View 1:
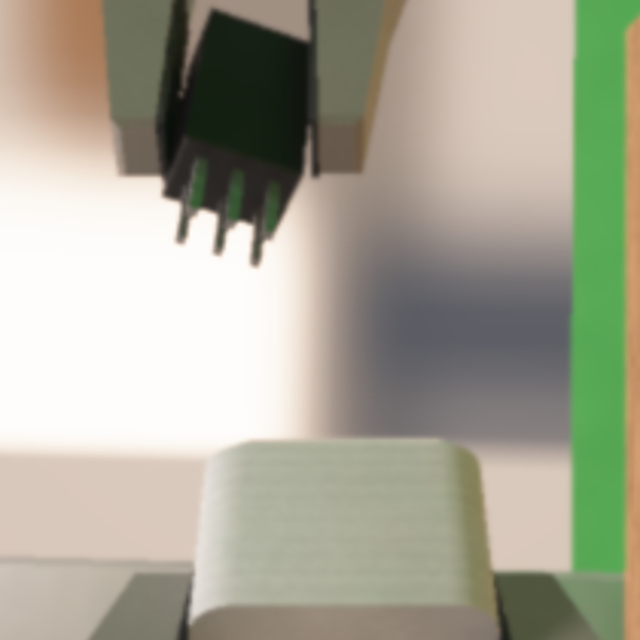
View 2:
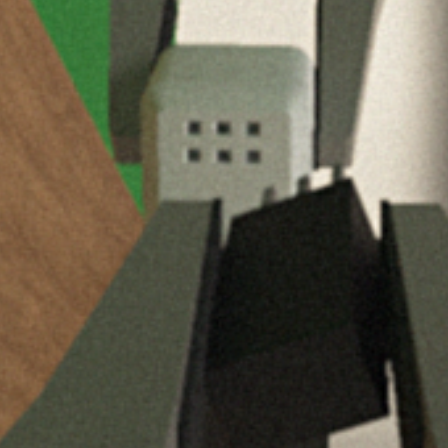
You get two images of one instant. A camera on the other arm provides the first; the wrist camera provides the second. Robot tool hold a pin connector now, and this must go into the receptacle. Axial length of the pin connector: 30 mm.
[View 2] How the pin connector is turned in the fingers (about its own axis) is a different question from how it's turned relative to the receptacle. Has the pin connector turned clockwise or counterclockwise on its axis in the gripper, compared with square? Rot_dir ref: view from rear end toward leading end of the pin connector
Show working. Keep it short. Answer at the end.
Across its leading end, its midline runs from (272, 209) to (350, 183)
Square in the fingers, that would run from (269, 195) to (353, 198)
So it's rolled about 22° counterclockwise
Answer: counterclockwise
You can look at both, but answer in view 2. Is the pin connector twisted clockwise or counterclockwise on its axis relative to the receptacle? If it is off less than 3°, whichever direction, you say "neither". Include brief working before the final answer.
Across its leading end, its midline runs from (272, 209) to (350, 183)
Matched to the receptacle, that would run from (269, 195) to (353, 198)
So it's rolled about 22° counterclockwise
Answer: counterclockwise
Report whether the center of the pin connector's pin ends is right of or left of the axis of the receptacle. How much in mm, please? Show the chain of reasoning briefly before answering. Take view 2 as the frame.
Leading end at (311, 196), receptacle at (222, 143)
Gap along the axis ≈ 22.3 mm
Pushed straight in, it lands at (314, 105)
Its miss has a component of 85.6 px right
Scale that way ≈ 8.6 px/mm
Offset = 85.6 / 8.6 = 10.0 mm
Answer: right, 10.0 mm
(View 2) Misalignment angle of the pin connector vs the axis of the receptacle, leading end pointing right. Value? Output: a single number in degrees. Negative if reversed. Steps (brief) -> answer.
Leading end at (311, 196)
20 mm back along its center line: (300, 313)
If it were straight, that would be at (307, 318)
The difference has a component of 7.6 px left
At about 12.83 px/mm, that's 7.6 / 12.83 = 0.6 mm
Its rear end leans asin(0.6 / 20) = 2° that way, so its leading end points right
Answer: 2
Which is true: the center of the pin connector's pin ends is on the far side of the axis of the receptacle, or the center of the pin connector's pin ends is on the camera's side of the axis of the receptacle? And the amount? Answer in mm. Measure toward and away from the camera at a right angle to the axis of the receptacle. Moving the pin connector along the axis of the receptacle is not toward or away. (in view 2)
camera's side, 6.2 mm
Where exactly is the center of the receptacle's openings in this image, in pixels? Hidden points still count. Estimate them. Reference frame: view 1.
(345, 474)
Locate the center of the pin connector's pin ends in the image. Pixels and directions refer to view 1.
(224, 238)
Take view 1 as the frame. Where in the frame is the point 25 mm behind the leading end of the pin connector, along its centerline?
(247, 80)
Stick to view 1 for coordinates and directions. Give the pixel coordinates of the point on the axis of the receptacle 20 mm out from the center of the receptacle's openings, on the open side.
(344, 297)
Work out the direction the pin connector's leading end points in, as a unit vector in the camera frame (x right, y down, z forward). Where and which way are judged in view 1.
[-0.03, 0.64, -0.77]
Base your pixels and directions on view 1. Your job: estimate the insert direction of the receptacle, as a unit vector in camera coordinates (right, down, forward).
[0.00, 0.63, -0.78]
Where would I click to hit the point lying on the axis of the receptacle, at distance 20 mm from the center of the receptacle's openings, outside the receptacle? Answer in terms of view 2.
(203, 229)
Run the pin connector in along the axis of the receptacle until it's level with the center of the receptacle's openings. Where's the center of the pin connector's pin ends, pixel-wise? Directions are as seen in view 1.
(203, 431)
